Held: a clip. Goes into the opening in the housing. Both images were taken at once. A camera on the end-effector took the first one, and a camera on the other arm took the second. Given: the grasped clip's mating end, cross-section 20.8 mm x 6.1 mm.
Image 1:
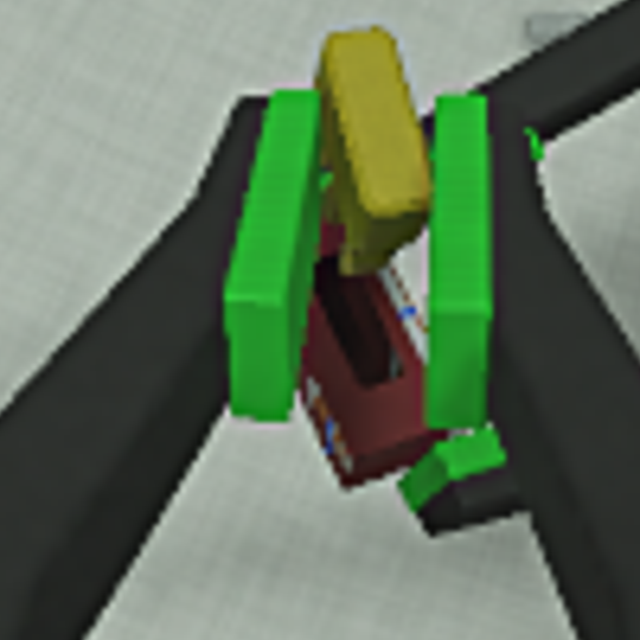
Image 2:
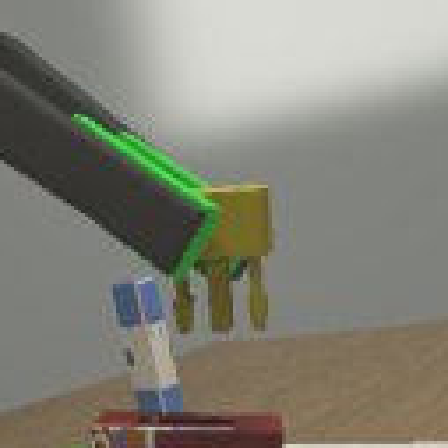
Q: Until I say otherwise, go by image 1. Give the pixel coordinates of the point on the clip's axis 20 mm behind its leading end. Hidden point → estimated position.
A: (367, 153)
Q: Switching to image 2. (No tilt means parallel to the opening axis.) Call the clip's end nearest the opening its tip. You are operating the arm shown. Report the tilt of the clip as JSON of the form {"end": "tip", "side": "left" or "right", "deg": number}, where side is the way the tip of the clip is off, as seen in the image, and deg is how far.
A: {"end": "tip", "side": "right", "deg": 5}
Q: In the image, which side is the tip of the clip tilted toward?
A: Right
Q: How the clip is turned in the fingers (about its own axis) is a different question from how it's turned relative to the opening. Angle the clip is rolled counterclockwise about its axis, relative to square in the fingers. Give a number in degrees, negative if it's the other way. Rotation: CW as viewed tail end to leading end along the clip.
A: 16
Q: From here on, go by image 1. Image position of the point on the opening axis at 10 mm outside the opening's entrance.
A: (358, 294)
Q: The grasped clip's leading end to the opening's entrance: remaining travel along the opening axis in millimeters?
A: 21.2 mm
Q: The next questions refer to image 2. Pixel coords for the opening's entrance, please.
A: (186, 421)
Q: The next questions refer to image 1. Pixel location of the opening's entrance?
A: (353, 319)
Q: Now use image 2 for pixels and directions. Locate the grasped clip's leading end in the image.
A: (222, 330)
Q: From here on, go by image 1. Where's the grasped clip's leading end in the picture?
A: (348, 210)
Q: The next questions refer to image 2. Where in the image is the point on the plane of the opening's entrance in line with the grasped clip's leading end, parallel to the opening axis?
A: (222, 423)
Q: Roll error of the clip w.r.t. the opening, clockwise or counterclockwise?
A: clockwise
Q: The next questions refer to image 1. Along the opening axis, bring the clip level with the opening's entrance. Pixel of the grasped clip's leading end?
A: (339, 269)
